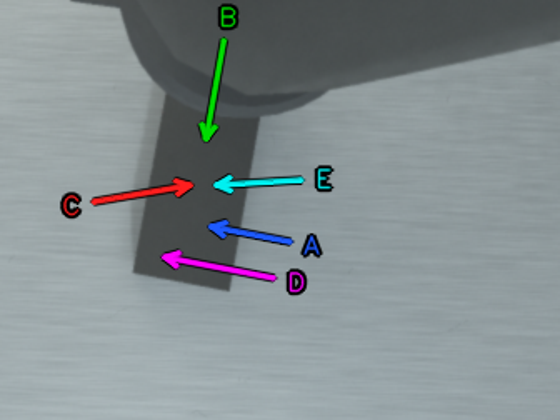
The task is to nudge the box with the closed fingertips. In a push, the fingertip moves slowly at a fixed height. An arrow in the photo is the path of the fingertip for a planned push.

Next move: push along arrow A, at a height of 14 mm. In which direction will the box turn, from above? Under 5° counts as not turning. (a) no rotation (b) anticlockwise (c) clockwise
c
